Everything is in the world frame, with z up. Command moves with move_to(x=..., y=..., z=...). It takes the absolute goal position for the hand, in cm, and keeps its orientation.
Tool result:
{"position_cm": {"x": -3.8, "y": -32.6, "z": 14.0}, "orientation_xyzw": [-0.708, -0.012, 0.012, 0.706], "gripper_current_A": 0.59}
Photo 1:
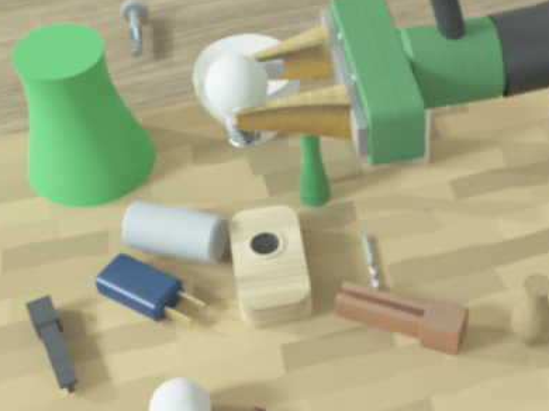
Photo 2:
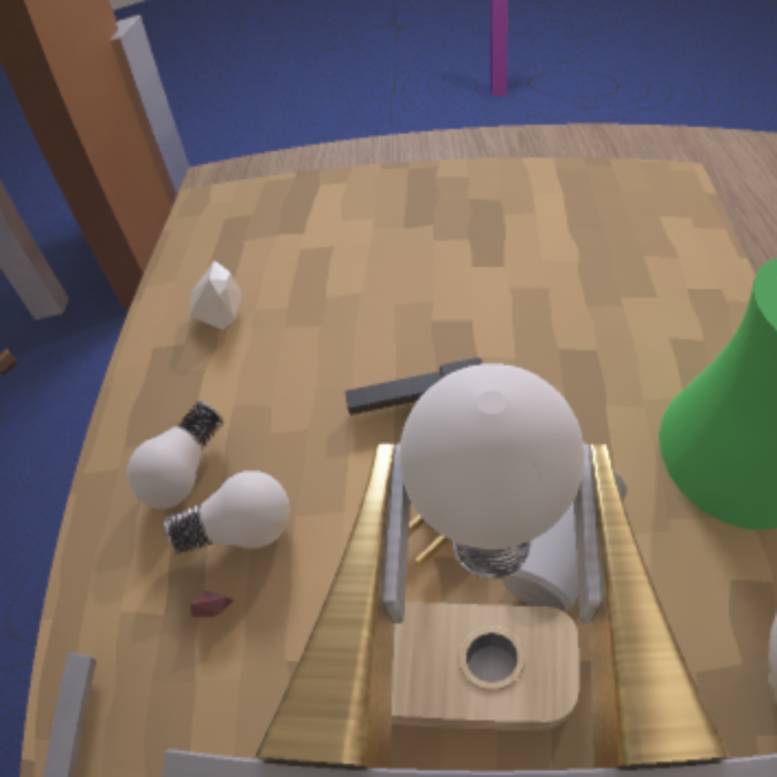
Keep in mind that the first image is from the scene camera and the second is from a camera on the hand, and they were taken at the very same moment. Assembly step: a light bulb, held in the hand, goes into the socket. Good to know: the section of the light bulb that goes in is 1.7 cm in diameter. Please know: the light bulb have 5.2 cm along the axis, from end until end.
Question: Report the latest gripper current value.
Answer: 0.59 A
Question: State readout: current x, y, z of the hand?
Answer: {"x": -3.8, "y": -32.6, "z": 14.0}
